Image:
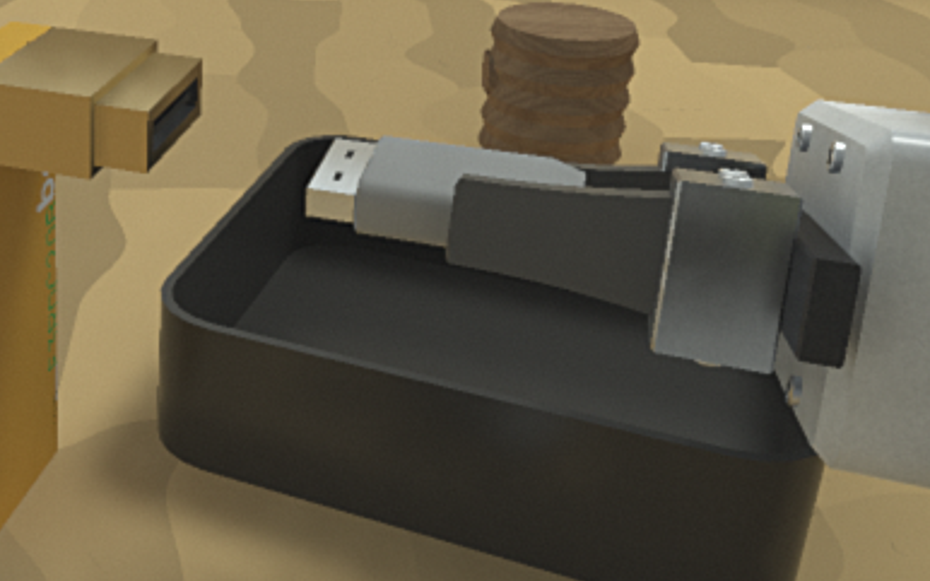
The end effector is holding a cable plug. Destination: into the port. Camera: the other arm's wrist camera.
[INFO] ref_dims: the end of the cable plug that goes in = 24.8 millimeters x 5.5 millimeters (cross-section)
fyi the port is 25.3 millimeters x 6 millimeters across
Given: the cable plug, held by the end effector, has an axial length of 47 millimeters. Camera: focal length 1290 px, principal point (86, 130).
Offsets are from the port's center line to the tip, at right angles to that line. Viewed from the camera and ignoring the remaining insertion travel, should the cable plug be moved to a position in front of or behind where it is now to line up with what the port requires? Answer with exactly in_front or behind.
in_front
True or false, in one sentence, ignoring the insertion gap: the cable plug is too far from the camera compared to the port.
True, it is too far from the camera.
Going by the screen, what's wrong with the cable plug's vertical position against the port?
It's low
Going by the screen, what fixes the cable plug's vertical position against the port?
Bring it higher
